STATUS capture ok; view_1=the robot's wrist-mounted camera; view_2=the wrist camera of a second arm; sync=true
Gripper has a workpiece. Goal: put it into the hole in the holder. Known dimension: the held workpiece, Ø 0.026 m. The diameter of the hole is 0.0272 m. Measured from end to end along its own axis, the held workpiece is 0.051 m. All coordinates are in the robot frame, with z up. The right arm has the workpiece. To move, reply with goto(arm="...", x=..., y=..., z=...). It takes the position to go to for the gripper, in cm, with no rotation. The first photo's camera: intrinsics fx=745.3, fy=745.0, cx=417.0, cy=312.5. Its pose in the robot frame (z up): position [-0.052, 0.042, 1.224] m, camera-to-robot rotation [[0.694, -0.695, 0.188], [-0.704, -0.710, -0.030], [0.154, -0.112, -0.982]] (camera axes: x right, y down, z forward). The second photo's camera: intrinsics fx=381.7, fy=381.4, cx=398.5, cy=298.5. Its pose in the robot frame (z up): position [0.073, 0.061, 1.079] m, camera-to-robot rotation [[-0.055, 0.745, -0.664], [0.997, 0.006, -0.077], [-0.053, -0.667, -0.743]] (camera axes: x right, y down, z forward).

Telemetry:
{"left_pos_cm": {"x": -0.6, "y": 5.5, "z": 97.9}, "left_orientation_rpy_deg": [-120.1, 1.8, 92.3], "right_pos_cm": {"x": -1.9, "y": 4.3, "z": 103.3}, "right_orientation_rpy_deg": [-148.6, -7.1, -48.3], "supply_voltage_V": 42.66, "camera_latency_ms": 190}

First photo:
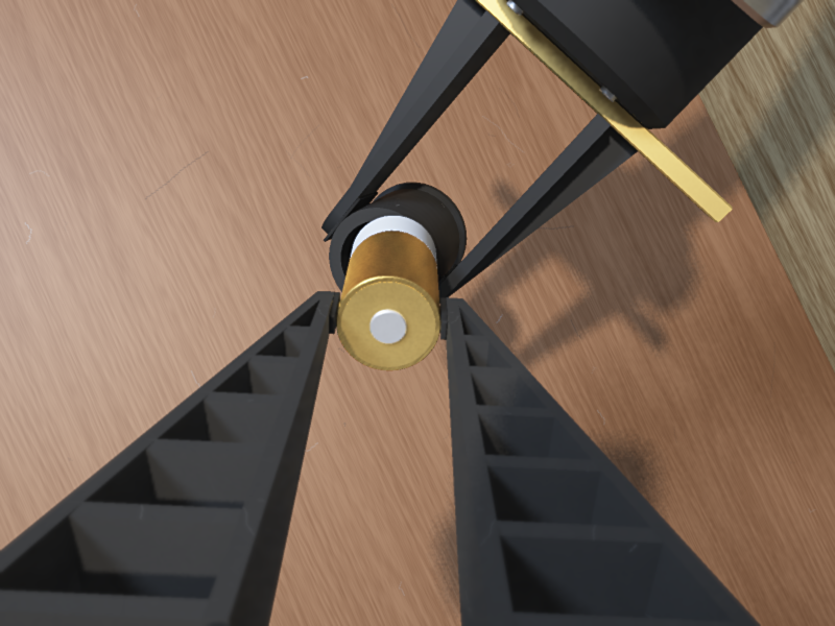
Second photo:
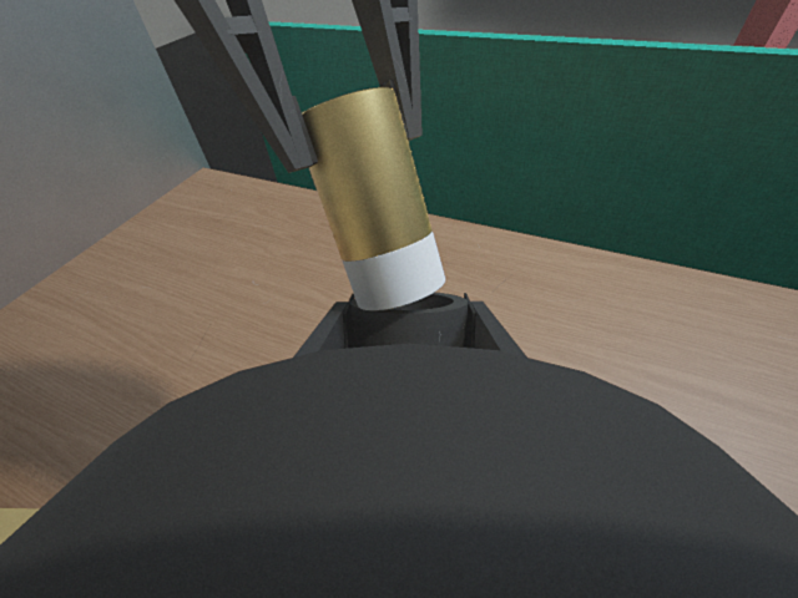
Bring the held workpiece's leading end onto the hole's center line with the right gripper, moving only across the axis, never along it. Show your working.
Now at {"x": -1.9, "y": 4.3, "z": 103.3}
Move by {"x": -0.6, "y": 0.2, "z": -0.4}
x: -1.9 - 0.6 = -2.5
y: 4.3 + 0.2 = 4.5
z: 103.3 - 0.4 = 102.9
Final answer: goto(arm="right", x=-2.5, y=4.5, z=102.9)

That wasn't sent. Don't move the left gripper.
goto(arm="left", x=-0.6, y=5.5, z=97.9)
